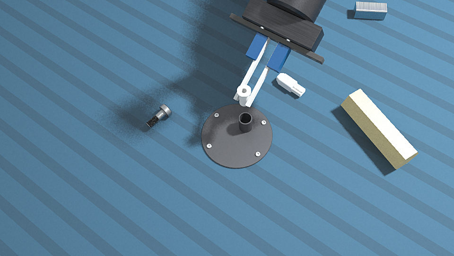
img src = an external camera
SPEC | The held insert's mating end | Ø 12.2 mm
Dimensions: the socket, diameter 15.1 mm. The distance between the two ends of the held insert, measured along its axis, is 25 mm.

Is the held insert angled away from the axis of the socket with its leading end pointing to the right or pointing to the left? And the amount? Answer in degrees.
0°

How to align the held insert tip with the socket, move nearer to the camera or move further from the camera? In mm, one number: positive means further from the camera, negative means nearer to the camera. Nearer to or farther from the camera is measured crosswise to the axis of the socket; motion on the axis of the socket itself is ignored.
0.8
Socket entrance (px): [245, 118]
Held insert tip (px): [244, 102]
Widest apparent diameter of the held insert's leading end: 10 px
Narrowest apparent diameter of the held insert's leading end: 9 px
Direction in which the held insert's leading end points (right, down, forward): [0.05, 0.45, 0.89]

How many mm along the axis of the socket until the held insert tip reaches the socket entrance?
Can't tell exactly at this size: about 0 to 49 mm. A closer look would settle it.
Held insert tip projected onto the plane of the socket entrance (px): [245, 118]
